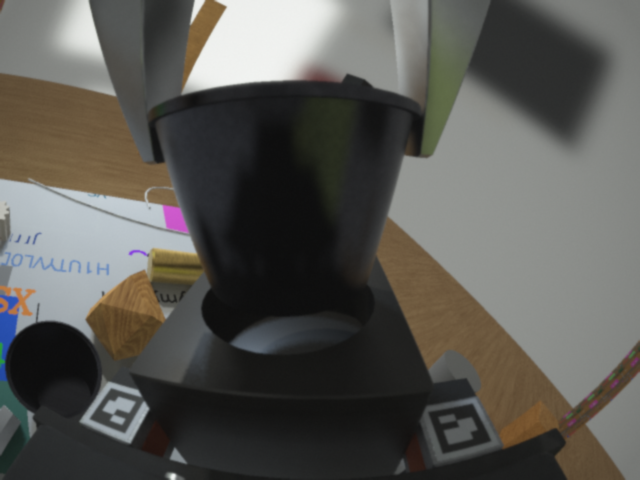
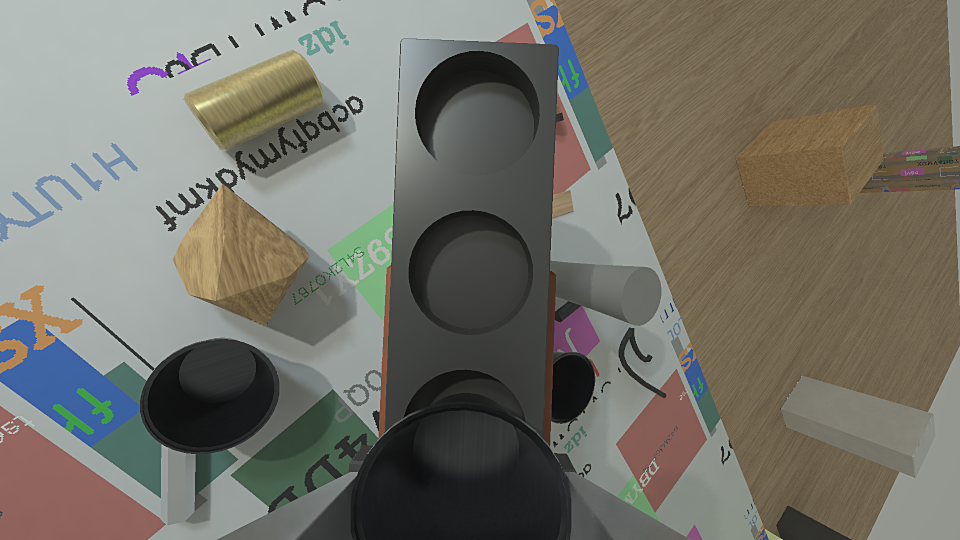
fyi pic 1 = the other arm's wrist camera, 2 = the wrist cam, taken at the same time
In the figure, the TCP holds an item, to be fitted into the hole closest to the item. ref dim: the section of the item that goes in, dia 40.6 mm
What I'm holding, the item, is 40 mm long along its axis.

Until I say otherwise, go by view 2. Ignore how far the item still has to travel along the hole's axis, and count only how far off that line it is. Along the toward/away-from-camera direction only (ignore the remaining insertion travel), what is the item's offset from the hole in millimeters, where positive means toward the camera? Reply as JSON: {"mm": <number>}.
{"mm": -2}
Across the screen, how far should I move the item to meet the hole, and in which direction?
1 mm to the left
